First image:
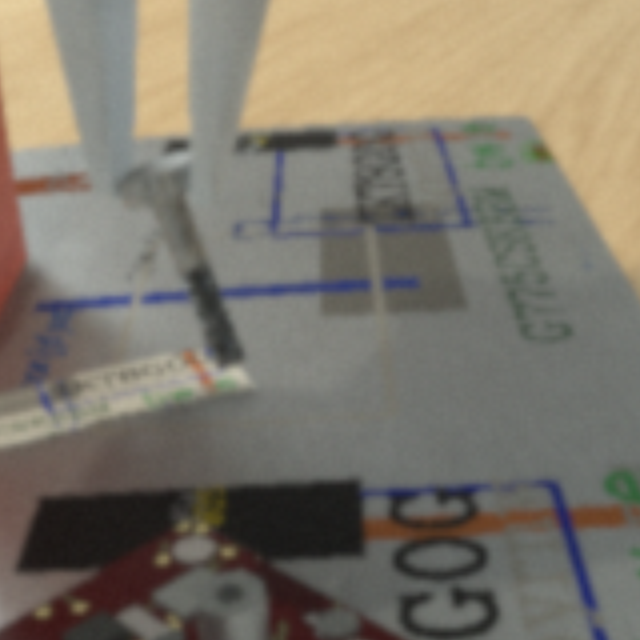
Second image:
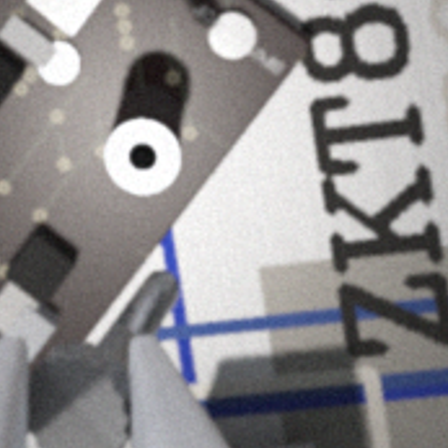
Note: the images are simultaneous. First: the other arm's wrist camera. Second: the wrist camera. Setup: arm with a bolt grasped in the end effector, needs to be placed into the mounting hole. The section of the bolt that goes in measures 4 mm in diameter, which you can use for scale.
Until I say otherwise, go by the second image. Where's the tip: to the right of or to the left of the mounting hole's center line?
right
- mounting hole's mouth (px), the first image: [229, 593]
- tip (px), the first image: [231, 362]
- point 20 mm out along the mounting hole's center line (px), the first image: [213, 468]
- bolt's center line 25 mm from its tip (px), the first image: [156, 171]
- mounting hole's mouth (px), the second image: [142, 156]
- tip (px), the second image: [163, 286]
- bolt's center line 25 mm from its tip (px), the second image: [75, 412]
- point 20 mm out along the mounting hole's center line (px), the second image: [133, 215]
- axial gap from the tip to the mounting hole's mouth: 36 mm
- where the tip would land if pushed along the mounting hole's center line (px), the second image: [173, 165]
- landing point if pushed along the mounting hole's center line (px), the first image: [257, 599]
